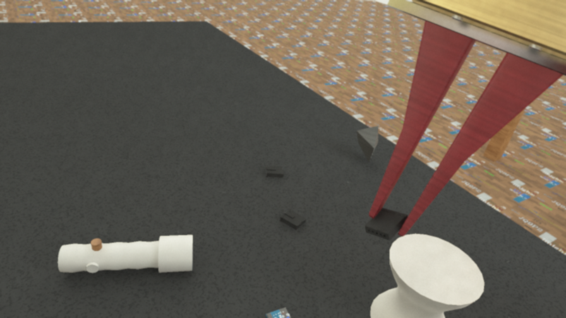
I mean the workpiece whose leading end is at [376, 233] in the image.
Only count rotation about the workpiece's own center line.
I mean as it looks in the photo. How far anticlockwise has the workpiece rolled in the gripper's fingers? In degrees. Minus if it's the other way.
28
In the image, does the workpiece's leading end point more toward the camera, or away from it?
toward
